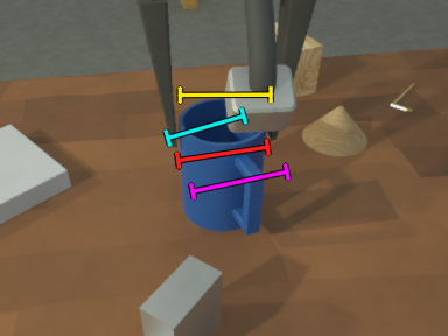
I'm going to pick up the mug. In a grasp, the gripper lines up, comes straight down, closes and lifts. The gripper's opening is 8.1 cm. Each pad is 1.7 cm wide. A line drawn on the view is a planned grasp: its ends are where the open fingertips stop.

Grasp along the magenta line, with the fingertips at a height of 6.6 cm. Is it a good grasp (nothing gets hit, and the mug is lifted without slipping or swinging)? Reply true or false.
true
